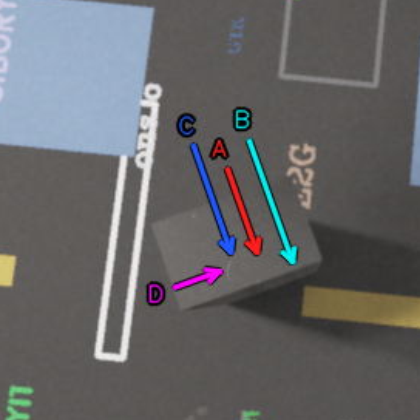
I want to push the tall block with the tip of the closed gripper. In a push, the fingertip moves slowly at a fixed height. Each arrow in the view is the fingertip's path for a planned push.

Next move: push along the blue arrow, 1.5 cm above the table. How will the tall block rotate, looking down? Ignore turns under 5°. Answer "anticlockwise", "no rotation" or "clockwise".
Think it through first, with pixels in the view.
The push goes from (193, 145) to (230, 252).
In the view, it goes mostly down.
The center of mass is at (251, 253). Projected to the push's height, it's at (258, 258).
The push's line passes left of the center of mass.
Pushing down, left of the center of mass, turns it counterclockwise.
Answer: anticlockwise
